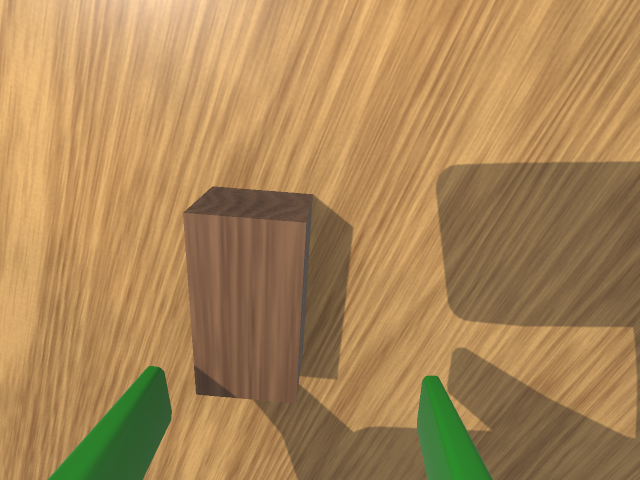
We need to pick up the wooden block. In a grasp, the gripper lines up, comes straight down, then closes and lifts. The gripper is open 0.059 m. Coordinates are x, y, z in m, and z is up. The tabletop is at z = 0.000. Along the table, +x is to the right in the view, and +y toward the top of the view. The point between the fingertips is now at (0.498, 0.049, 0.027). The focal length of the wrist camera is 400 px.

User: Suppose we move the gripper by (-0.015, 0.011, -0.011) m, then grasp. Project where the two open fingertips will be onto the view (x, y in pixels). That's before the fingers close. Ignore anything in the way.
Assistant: (120, 324) and (352, 331)

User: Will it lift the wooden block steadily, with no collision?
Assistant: Yes

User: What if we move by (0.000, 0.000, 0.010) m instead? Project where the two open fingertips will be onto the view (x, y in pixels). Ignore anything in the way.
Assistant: (150, 424) and (427, 436)

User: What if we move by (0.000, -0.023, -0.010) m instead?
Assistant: (193, 428) and (405, 437)
